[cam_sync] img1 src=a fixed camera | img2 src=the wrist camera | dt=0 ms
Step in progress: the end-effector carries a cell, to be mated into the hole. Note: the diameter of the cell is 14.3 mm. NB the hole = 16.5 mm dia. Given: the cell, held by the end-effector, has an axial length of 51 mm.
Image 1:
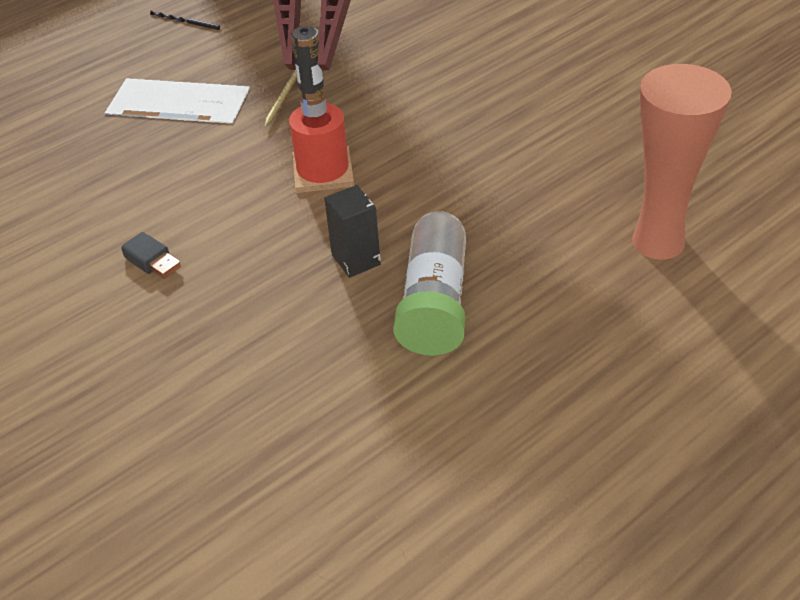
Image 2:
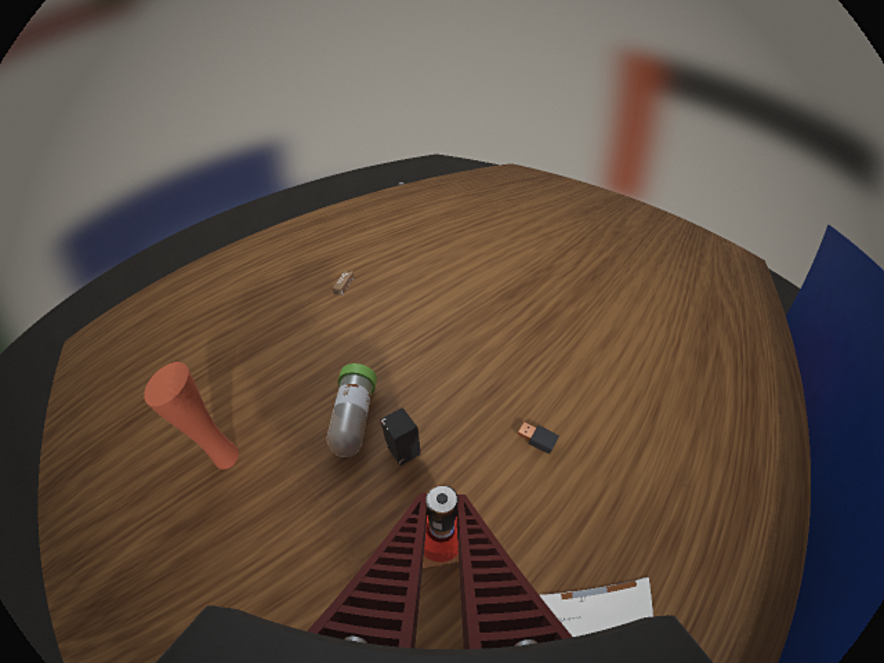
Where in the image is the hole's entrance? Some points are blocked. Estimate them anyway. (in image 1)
(316, 118)

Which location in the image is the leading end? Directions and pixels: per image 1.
(314, 110)

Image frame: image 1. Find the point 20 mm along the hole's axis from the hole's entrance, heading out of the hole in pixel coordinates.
(312, 88)

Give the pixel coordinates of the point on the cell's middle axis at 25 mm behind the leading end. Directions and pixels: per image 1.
(309, 72)

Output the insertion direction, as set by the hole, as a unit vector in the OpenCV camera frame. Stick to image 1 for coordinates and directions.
[0.05, 0.70, 0.72]

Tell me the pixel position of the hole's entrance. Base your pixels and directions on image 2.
(440, 529)

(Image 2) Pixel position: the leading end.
(441, 526)

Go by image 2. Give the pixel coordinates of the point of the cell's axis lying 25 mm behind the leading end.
(441, 514)

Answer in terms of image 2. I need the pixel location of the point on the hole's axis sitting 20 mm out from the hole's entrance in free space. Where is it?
(440, 520)

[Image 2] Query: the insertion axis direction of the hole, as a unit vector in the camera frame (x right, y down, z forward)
[0.00, 0.76, 0.65]

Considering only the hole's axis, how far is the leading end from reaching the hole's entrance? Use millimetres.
5.6 mm

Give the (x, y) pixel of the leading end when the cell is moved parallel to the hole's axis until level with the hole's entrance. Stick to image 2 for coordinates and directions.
(441, 529)

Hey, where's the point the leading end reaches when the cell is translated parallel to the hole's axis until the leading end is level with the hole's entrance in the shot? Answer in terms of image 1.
(315, 118)

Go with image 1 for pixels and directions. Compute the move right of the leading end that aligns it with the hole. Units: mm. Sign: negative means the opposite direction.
0.6

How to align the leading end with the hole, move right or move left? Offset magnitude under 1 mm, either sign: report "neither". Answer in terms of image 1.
neither
